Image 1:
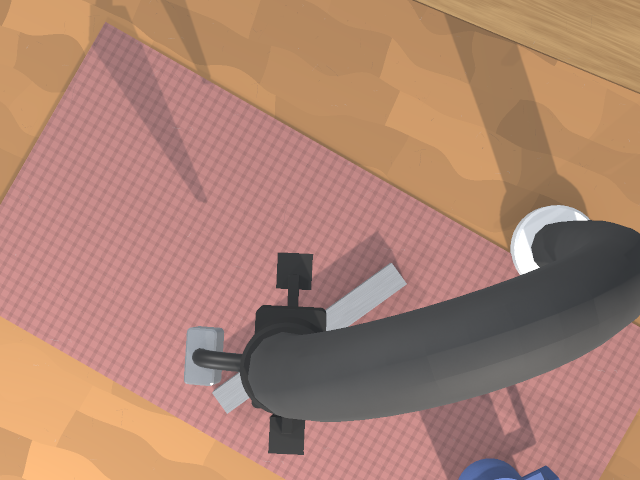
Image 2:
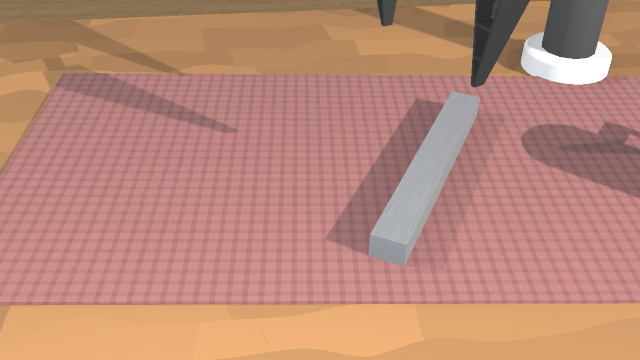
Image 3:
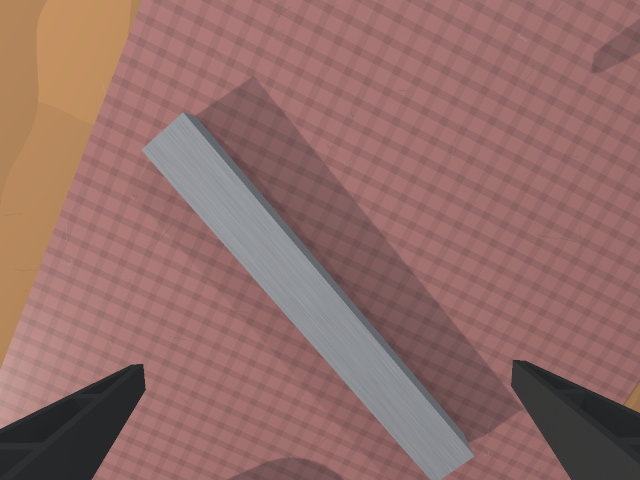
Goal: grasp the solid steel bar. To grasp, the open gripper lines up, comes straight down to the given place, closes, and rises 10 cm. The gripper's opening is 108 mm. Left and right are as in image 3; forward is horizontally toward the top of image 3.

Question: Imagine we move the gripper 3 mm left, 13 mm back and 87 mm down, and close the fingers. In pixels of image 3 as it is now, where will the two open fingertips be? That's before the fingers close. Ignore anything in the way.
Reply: (209, 316) and (432, 313)

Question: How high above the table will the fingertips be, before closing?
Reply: 26 mm

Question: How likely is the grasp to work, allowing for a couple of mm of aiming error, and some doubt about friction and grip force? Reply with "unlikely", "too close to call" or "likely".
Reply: unlikely

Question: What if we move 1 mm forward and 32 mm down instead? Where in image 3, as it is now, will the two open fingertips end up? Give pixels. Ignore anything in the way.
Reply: (178, 332) and (476, 329)

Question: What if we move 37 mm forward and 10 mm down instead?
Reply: (148, 247) and (509, 242)

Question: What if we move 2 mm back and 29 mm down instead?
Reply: (176, 342) and (478, 339)

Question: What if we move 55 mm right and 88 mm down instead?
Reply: (329, 289) and (553, 286)
